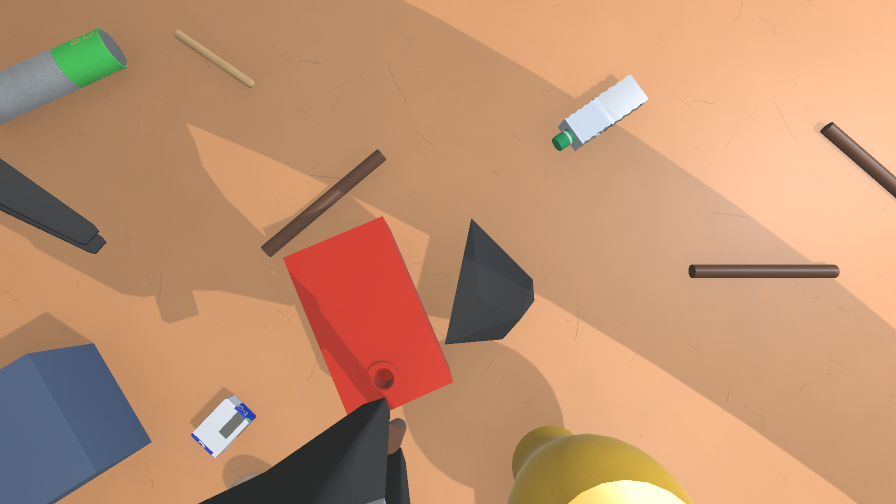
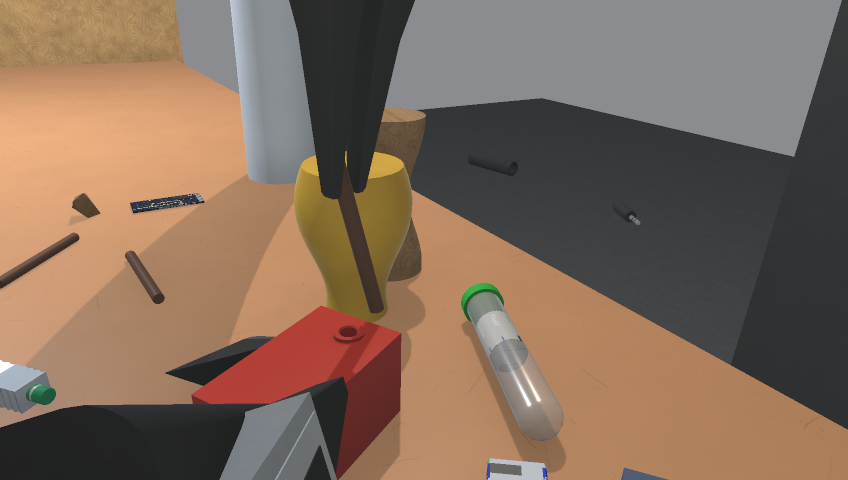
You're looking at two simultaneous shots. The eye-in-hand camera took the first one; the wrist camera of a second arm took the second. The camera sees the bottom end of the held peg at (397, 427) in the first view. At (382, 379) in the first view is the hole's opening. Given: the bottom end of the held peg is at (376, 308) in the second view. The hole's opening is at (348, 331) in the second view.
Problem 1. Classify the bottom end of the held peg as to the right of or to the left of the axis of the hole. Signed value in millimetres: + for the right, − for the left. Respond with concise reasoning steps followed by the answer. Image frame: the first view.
Tip at (397, 427), hole at (382, 379)
Gap along the axis ≈ 1.7 mm
Pushed straight in, it lands at (398, 426)
Its miss has a component of 15.6 px to the right
Scale that way ≈ 2.66 px/mm
Offset = 15.6 / 2.66 = 5.9 mm
So: +5.9
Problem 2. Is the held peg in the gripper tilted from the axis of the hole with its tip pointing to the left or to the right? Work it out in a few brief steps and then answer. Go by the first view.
Tip at (397, 427)
50 mm back along its center line: (391, 434)
If it were straight, that would be at (386, 480)
The difference has a component of 5.0 px to the right
At about 3.7 px/mm, that's 5.0 / 3.7 = 1.4 mm
Its back end leans asin(1.4 / 50) = 2° that way, so its tip points to the left
So: left
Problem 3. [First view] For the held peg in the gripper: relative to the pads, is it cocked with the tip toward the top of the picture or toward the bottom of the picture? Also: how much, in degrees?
17° down
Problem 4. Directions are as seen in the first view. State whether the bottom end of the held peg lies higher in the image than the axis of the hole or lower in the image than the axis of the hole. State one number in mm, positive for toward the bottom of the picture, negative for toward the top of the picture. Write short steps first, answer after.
Tip at (397, 427), hole at (382, 379)
Gap along the axis ≈ 1.7 mm
Pushed straight in, it lands at (398, 426)
Its miss has a component of 46.9 px toward the bottom of the picture
Scale that way ≈ 2.71 px/mm
Offset = 46.9 / 2.71 = 17.3 mm
So: +17.3
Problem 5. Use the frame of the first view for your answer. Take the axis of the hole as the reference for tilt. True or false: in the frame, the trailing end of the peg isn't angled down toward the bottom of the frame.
True
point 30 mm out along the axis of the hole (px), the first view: (373, 396)
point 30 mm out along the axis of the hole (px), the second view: (346, 265)
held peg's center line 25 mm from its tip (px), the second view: (363, 260)
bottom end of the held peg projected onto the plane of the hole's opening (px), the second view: (376, 312)
